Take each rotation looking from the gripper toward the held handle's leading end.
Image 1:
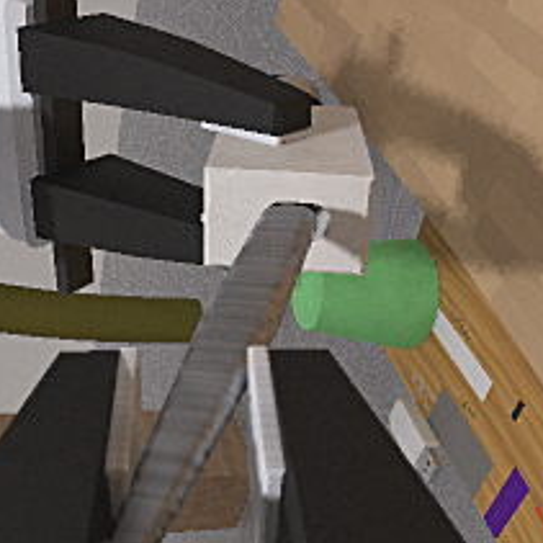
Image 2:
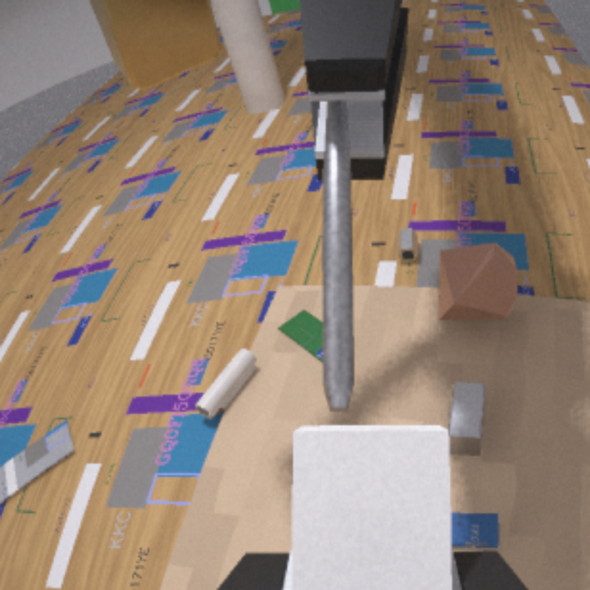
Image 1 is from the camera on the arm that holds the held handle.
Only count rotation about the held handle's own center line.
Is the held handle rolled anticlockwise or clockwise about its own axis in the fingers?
anticlockwise
